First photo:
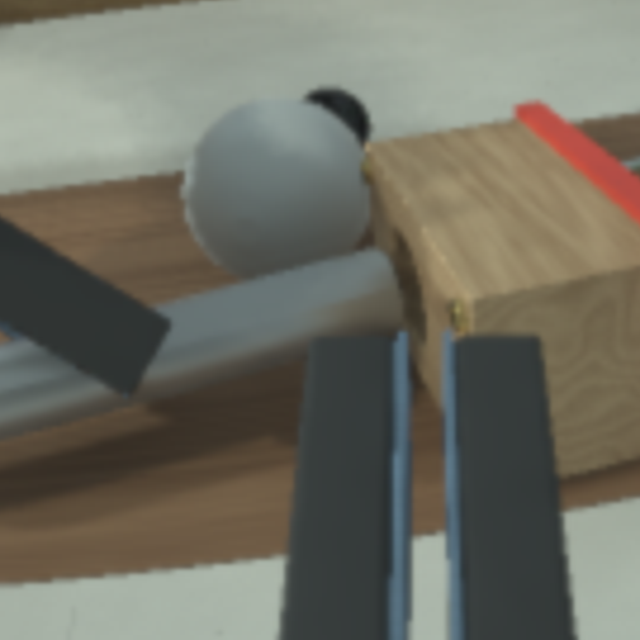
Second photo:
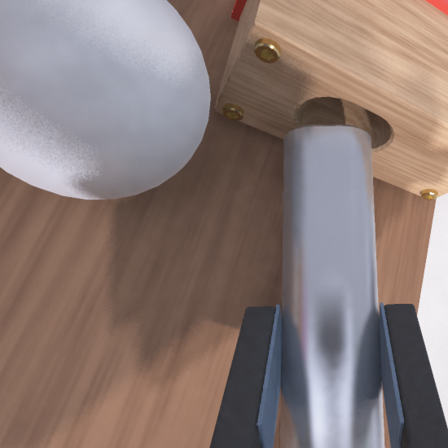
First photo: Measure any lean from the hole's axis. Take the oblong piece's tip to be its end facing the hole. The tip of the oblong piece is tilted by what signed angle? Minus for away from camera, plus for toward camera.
-10°

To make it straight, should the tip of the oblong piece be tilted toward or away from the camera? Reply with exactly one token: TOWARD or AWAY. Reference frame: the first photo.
TOWARD

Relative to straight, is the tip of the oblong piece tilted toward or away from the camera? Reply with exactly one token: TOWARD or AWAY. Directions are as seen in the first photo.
AWAY

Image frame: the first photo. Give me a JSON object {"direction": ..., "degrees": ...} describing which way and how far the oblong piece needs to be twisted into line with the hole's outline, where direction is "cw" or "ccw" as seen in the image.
{"direction": "cw", "degrees": 29}

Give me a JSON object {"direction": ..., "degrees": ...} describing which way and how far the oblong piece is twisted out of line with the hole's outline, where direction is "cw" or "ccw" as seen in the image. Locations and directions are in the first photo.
{"direction": "ccw", "degrees": 29}

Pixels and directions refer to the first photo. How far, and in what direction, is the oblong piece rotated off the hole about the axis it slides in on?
29 degrees counterclockwise

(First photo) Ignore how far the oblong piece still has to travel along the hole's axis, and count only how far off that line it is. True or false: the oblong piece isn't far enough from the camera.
False

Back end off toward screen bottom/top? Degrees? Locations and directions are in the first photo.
Toward screen bottom, 5°

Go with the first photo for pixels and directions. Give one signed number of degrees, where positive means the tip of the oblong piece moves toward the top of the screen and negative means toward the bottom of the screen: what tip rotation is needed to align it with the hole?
-5

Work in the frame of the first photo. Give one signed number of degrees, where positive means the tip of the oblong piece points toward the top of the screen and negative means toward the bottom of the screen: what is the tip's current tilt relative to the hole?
5
